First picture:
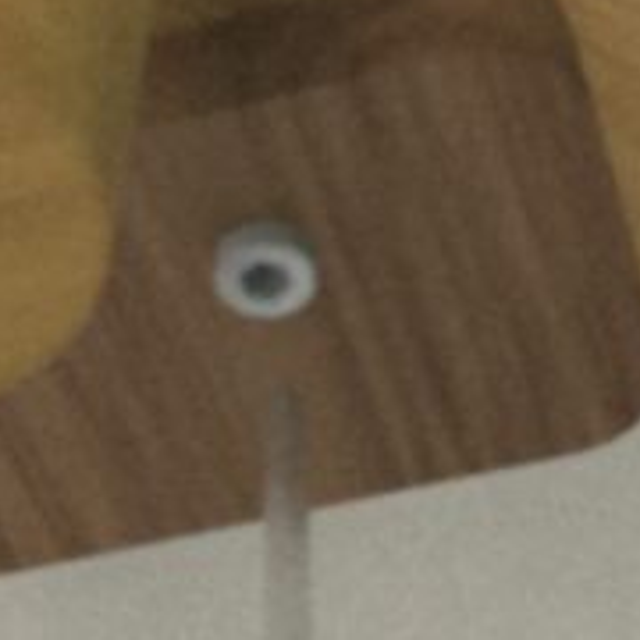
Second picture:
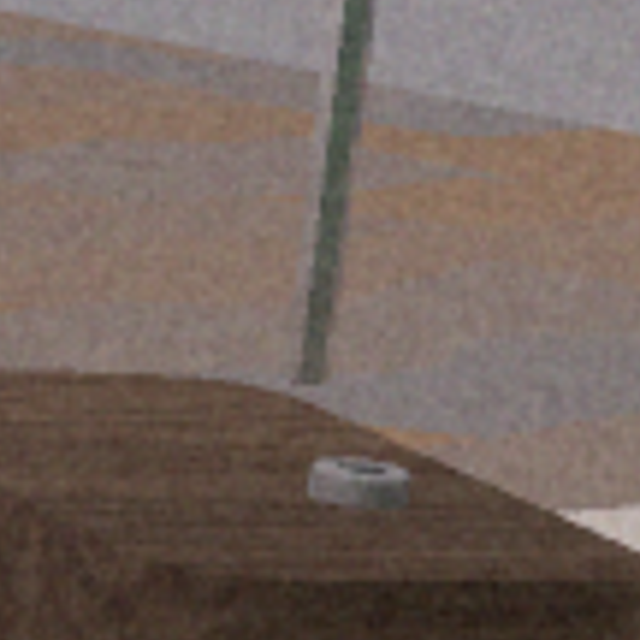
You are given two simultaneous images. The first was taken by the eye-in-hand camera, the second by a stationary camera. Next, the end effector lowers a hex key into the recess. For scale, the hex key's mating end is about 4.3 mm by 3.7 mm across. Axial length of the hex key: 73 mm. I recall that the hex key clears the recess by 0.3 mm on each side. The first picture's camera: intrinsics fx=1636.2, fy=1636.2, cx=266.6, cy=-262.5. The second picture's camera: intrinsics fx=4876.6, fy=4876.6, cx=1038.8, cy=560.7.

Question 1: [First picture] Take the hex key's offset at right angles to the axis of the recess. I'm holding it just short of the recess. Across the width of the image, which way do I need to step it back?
To the left.
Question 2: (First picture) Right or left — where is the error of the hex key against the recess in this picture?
Right
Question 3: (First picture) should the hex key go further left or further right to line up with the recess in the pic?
further left
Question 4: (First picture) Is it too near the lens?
No
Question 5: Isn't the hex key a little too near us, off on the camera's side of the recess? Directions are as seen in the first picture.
No
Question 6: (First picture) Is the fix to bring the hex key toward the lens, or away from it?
Toward the lens, 6.3 mm.
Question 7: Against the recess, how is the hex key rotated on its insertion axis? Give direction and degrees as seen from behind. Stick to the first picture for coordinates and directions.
Clockwise 17.4°
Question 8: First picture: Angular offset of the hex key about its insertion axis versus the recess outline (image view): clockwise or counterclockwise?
clockwise
